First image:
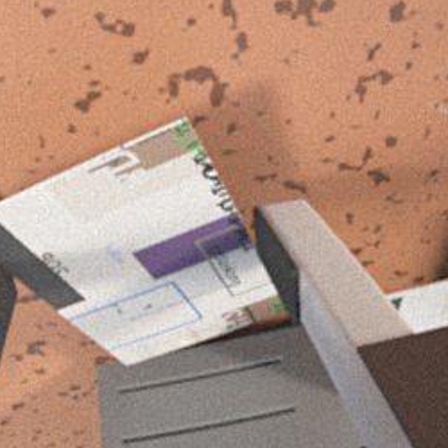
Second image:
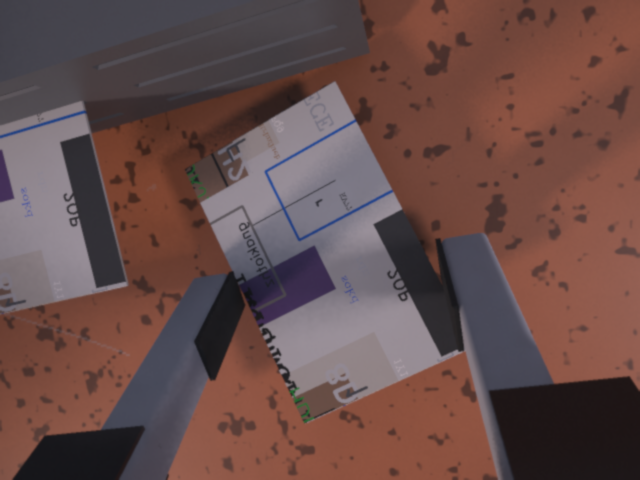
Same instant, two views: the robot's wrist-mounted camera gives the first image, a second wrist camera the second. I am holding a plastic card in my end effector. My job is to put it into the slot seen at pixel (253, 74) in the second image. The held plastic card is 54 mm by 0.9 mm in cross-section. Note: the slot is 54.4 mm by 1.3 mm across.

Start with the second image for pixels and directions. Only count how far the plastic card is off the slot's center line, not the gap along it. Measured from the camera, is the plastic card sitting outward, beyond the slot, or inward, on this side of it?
Outward
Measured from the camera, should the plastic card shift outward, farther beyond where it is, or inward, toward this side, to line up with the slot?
Inward
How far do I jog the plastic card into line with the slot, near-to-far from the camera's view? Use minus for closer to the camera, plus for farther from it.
-6.0 mm
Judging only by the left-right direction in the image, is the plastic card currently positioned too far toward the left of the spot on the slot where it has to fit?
Yes
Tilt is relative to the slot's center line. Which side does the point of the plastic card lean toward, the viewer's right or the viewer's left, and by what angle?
The viewer's left, 13°
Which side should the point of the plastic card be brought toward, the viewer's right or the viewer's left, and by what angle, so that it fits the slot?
The viewer's right, 13°
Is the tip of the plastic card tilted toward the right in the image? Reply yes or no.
no
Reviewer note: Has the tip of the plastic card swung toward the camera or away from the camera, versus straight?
The tip has swung 10° away from the camera.
